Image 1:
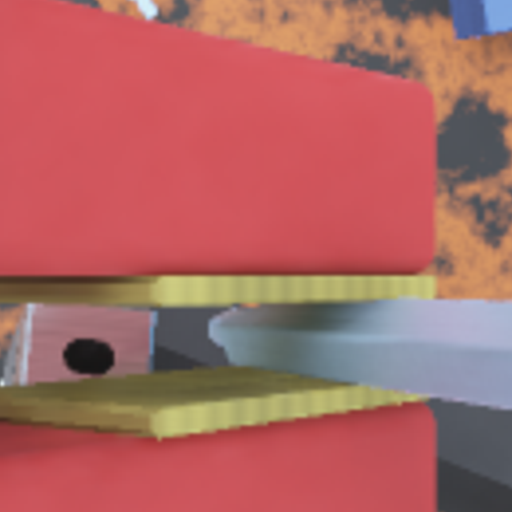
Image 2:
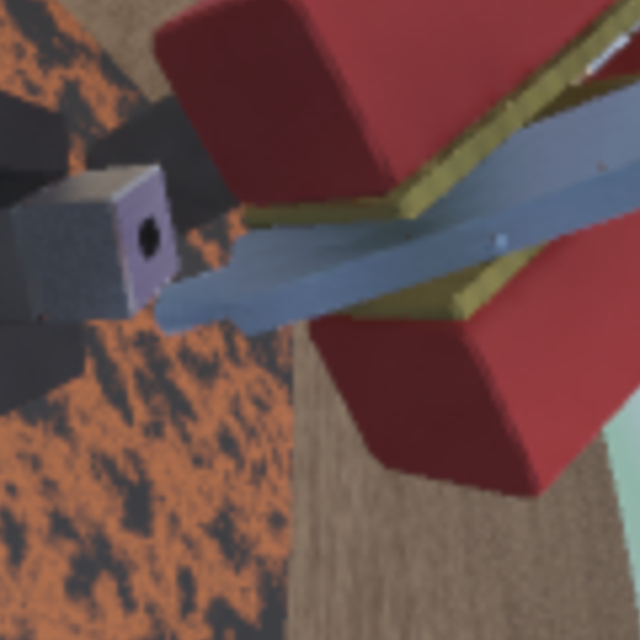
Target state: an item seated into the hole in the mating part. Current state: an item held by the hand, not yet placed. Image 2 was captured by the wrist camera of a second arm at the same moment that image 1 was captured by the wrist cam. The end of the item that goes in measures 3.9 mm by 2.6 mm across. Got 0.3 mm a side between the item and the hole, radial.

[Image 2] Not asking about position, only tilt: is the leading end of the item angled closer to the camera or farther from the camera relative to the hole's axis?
farther

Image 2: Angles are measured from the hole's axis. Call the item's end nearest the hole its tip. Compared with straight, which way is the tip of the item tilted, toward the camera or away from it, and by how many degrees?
Away from the camera, 14°

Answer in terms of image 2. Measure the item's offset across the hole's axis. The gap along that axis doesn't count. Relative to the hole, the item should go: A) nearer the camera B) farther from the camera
B

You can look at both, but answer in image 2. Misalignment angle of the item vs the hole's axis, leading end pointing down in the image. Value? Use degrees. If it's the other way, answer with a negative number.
+13

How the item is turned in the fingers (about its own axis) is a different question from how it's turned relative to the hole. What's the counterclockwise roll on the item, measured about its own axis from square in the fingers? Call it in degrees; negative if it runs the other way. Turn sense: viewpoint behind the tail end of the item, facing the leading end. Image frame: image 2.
+22

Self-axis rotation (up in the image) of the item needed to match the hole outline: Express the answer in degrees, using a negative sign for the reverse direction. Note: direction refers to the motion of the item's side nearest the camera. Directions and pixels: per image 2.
+30

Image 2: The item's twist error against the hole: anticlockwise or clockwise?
The twist error is anticlockwise.
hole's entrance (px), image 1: x=89, y=356
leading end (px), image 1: x=228, y=326
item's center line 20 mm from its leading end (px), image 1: x=331, y=336
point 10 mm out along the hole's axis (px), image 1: x=107, y=326
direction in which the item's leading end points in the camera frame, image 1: [-0.40, 0.00, 0.92]
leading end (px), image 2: x=166, y=311
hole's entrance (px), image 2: x=149, y=238
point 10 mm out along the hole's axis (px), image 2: x=266, y=227
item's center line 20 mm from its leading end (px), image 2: x=409, y=228
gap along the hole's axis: 5 mm
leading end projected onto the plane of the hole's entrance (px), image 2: x=104, y=315
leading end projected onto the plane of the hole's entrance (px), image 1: x=214, y=341

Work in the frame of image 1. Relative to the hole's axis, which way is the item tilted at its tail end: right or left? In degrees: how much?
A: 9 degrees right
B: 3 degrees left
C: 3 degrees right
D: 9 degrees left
A

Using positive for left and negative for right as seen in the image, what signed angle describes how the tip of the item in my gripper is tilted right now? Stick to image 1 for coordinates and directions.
9°
